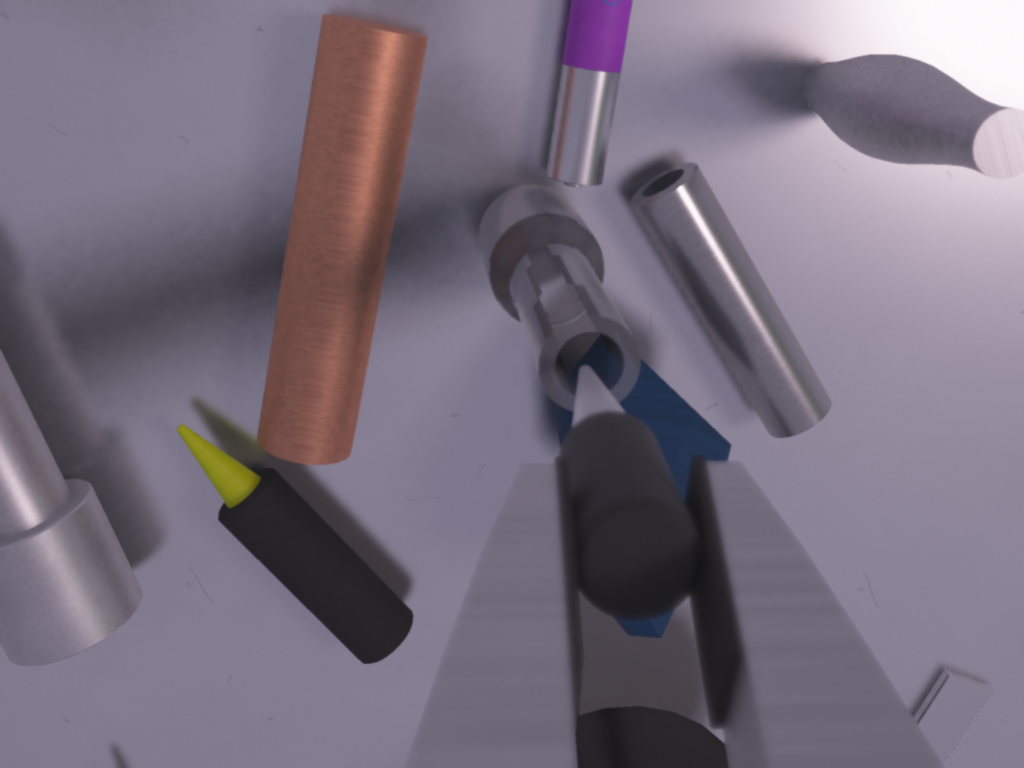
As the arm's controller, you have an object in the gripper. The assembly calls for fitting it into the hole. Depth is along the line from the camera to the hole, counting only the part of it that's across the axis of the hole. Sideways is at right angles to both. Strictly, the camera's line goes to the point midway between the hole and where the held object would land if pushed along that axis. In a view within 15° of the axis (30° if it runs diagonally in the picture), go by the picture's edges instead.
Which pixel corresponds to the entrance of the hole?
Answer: (589, 365)

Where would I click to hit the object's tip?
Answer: (585, 371)

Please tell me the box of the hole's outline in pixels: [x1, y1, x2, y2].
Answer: [555, 332, 624, 397]

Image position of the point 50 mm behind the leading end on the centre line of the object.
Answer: (607, 451)

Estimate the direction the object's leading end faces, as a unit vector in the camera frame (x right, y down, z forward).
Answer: [0.00, -0.23, 0.97]

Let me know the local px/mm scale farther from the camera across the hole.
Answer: 5.2

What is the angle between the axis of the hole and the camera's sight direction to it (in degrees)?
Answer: 21°

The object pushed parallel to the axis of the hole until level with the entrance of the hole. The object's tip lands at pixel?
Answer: (583, 366)

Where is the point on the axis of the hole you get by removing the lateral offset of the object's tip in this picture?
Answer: (591, 370)

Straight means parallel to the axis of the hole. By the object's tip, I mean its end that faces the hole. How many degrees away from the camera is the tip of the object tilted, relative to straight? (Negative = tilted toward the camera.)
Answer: 9°

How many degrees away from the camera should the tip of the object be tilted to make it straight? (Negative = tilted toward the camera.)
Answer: -9°

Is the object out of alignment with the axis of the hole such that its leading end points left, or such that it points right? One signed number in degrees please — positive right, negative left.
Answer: 2

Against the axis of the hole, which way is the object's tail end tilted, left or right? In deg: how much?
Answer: left, 2°

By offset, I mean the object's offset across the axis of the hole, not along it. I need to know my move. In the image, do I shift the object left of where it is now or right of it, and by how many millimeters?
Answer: Right of it, 1.1 mm

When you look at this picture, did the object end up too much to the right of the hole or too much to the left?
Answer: left
